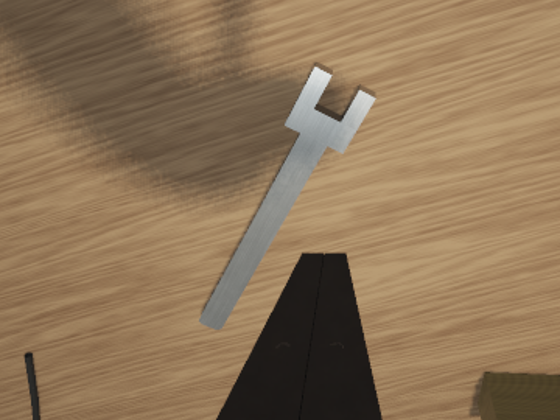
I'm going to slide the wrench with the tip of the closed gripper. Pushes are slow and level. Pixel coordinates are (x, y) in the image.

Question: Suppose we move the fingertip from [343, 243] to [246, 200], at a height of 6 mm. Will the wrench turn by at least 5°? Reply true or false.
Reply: true
